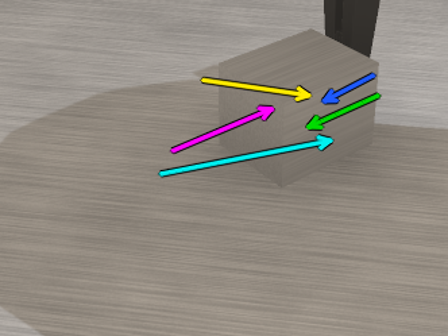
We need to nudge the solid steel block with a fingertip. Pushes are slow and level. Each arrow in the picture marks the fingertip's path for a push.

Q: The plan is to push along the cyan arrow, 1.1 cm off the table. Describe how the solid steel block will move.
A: It slides, and turns counterclockwise by about 35° (seen from above).
